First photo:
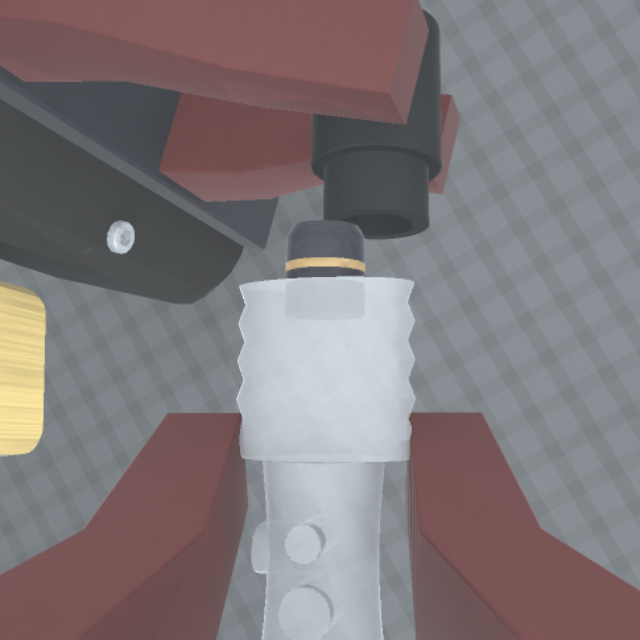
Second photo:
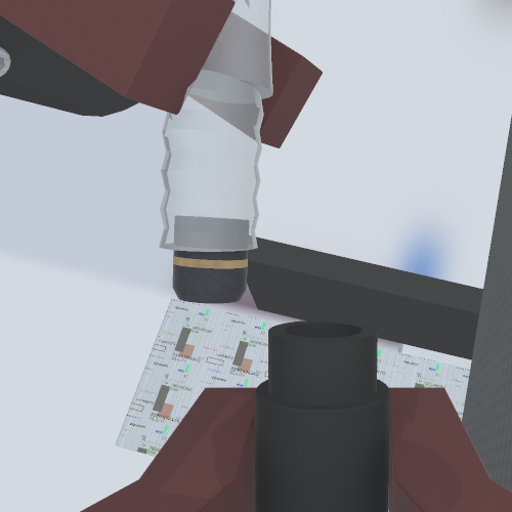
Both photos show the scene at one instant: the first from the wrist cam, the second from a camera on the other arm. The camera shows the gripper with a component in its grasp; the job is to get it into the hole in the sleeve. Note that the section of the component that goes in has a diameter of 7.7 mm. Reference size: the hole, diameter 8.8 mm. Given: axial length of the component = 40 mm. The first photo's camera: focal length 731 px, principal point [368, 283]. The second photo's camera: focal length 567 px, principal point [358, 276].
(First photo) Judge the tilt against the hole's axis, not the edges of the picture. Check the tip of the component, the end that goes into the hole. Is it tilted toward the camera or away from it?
Toward the camera
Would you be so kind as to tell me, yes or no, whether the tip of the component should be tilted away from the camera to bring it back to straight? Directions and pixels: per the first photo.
Yes
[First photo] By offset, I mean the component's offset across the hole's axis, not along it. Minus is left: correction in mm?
5.3 mm
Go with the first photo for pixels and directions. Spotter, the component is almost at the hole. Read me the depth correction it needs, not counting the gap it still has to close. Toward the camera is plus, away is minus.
-11.1 mm
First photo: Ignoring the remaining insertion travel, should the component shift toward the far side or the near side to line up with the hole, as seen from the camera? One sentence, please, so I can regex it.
It should shift toward the far side.
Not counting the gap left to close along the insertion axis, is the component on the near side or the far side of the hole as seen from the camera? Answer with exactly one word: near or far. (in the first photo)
near
